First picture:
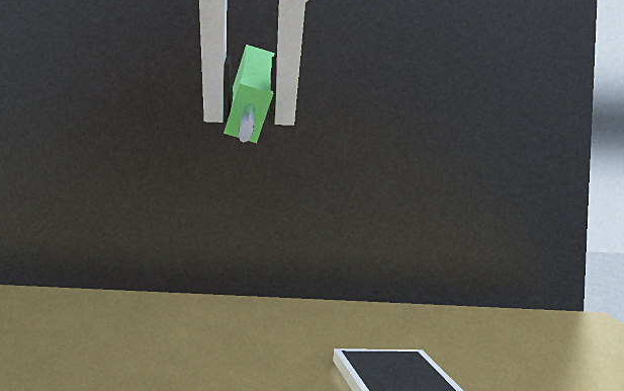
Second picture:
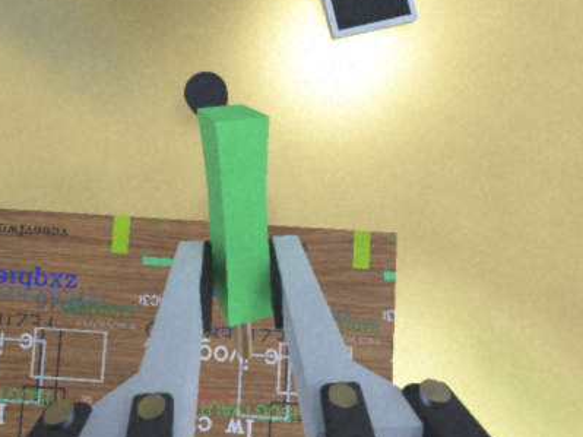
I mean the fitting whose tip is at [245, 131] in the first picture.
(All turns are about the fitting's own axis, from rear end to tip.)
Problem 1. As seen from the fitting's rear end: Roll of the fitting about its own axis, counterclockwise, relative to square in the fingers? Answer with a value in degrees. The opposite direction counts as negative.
+16
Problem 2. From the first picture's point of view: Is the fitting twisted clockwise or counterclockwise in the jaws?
Clockwise
